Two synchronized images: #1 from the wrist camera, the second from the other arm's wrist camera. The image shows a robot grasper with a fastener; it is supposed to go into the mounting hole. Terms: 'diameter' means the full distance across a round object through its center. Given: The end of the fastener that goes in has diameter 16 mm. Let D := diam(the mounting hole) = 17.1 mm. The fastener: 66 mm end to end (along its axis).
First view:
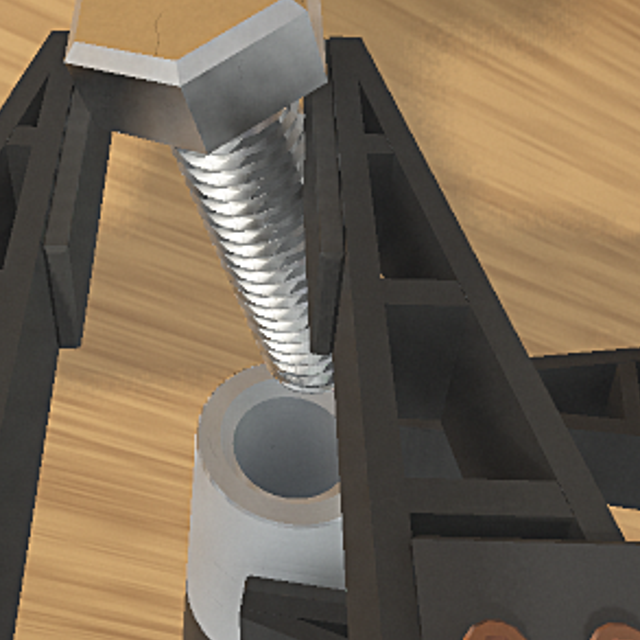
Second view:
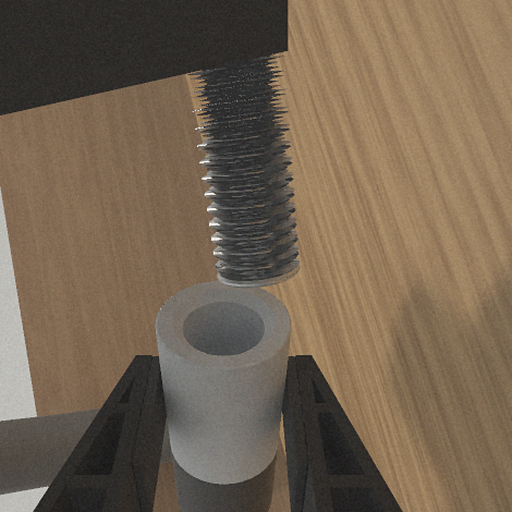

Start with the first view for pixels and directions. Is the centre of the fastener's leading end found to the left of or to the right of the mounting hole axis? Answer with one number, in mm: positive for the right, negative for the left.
1.5
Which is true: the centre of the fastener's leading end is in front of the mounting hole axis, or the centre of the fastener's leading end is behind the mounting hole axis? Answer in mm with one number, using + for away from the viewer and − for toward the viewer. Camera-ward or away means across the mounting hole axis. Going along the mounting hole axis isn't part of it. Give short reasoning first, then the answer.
The first view: tip at x=318, y=347, mounting hole at x=292, y=437
The second view: tip at x=258, y=274, mounting hole at x=223, y=320
Let g be the gap along the axis, d the offset away from the first view's camera, and s the offset to the right in the first view
s ≈ 1.5 mm
In the first view it looks 12.7 mm out along the axis: 0.58 g + 0.81 d - 0.01 s = 12.7
In the second view it looks 8.4 mm out along the axis: 0.76 g - 0.02 d - 0.64 s = 8.4
Solving: g = 12.5 mm, d = 6.8 mm
Answer: 6.8
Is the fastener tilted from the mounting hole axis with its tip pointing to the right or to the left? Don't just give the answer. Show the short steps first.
Tip at x=318, y=347
50 mm back along its center line: x=224, y=95
If it were straight, that would be at x=367, y=60
The difference has a component of 133.2 px to the left
At about 8.87 px/mm, that's 133.2 / 8.87 = 15.0 mm
Its back end leans asin(15.0 / 50) = 17° that way, so its tip points to the right
Answer: Right
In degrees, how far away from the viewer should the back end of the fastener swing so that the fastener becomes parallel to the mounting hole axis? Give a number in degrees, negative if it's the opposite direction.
9
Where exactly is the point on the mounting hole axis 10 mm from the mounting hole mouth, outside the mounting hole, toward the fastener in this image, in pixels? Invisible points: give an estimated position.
x=299, y=394
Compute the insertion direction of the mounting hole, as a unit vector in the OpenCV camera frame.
[-0.06, 0.79, 0.61]
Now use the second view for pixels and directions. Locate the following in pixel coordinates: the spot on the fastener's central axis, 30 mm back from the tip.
x=238, y=93
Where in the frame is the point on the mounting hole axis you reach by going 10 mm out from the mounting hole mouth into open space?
x=223, y=279
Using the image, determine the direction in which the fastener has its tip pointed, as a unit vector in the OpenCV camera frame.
[0.12, 0.87, 0.48]
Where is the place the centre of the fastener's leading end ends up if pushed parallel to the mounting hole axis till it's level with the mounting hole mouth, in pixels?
x=255, y=325
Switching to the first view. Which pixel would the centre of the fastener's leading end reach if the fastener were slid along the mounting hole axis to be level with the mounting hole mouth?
x=309, y=402
